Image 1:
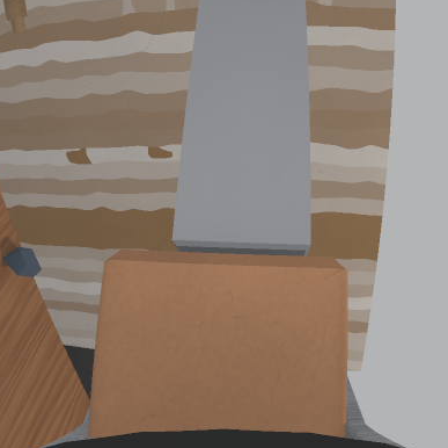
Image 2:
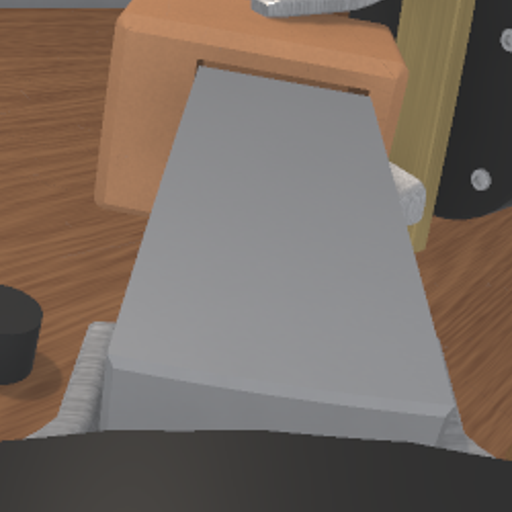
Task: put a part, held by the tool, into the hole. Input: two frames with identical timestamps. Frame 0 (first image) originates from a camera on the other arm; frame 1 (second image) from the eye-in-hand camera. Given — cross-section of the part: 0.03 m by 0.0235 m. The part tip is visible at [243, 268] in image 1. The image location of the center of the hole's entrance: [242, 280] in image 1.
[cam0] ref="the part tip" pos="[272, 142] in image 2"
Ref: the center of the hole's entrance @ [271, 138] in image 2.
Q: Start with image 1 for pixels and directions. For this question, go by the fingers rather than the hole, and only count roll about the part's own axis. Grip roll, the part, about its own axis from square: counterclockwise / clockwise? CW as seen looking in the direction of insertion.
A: Clockwise
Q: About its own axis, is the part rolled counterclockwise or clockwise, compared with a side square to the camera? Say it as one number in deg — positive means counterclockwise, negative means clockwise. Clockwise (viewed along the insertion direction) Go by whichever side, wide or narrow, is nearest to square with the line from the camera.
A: -3
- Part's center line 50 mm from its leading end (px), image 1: [252, 62]
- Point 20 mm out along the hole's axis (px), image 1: [246, 186]
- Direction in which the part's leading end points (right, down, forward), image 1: [-0.05, 0.94, -0.32]
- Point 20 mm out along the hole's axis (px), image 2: [269, 184]
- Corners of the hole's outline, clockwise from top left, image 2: [197, 58], [370, 90], [341, 212], [177, 183]
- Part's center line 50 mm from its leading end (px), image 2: [266, 291]
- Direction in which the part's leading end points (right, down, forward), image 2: [0.00, -0.31, 0.95]
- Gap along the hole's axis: 2.5 mm
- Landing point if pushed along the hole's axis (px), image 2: [272, 137]
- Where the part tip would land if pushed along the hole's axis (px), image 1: [243, 280]
